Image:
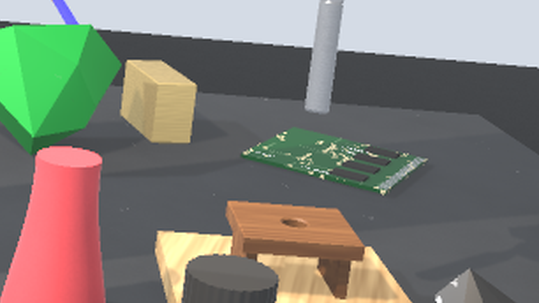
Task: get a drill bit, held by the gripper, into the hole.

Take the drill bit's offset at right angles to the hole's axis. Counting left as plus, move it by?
1.7 mm
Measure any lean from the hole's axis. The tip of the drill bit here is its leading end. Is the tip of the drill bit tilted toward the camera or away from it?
toward
